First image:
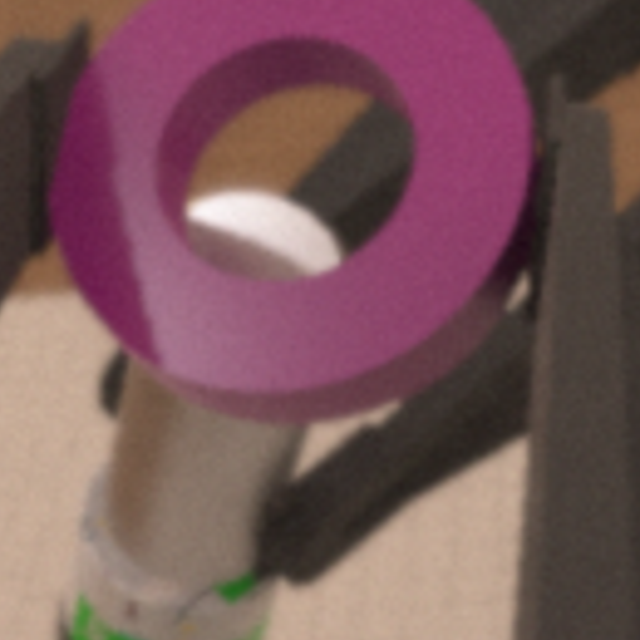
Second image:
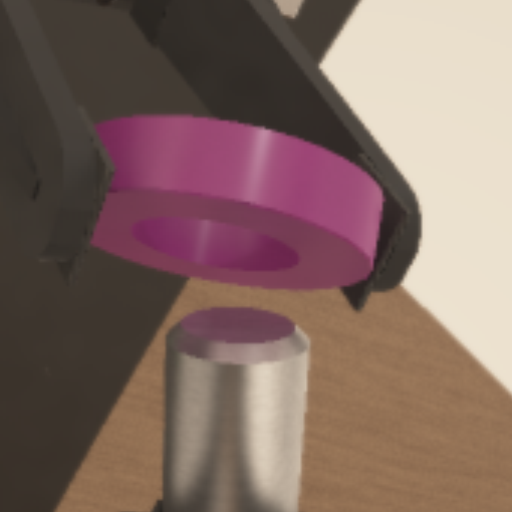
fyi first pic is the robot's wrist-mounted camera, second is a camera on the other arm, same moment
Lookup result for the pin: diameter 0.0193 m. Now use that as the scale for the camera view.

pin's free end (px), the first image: (258, 254)
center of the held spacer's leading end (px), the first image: (309, 200)
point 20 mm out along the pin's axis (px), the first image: (299, 100)
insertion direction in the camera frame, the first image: [-0.24, 0.76, 0.60]
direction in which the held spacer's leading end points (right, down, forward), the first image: [0.17, 0.51, 0.84]
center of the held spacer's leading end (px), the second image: (214, 245)
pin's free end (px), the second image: (238, 324)
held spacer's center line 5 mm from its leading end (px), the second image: (221, 209)
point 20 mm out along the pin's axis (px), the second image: (246, 176)
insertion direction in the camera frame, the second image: [-0.08, 0.91, 0.42]
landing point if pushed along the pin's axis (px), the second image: (211, 322)
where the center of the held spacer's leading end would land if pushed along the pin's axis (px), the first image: (286, 278)

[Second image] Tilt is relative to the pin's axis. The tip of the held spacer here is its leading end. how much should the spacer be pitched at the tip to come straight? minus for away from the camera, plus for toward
-30°

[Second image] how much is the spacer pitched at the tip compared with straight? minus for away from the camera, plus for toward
+30°

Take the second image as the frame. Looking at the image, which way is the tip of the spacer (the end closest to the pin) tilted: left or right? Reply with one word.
left

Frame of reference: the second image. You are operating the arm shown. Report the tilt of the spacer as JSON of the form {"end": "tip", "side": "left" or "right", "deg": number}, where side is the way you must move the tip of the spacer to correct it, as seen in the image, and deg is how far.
{"end": "tip", "side": "right", "deg": 8}

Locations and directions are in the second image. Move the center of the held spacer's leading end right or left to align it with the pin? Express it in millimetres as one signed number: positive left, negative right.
-4

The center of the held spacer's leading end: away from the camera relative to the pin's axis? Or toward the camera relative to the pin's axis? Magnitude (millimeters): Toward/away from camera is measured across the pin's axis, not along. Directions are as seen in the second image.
0 mm
